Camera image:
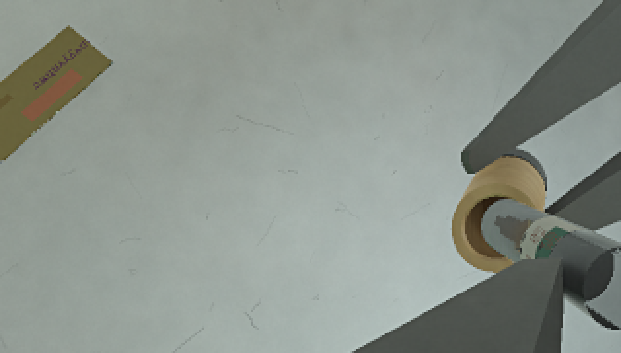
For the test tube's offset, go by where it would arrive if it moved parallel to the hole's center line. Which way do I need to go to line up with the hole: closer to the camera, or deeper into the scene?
Deeper into the scene.
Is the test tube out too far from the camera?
No
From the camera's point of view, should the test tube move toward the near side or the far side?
Toward the far side.
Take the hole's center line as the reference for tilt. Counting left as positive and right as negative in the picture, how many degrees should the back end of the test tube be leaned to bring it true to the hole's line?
15°
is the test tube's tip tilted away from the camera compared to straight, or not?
yes
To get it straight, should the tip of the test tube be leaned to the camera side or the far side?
Lean it 13° to the camera side.
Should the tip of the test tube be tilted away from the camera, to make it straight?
No
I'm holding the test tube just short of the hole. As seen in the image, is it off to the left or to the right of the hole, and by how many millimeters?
To the right, 2 mm
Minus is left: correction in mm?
-2 mm
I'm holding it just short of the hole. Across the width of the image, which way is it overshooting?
To the right.
